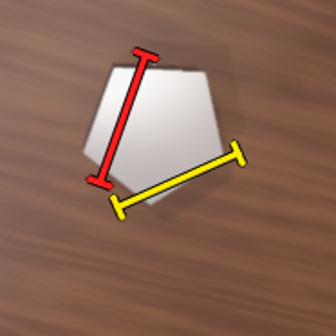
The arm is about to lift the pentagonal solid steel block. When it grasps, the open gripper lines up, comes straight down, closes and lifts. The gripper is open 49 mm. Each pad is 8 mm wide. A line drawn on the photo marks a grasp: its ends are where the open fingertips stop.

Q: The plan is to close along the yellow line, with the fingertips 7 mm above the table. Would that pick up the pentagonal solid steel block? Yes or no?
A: No
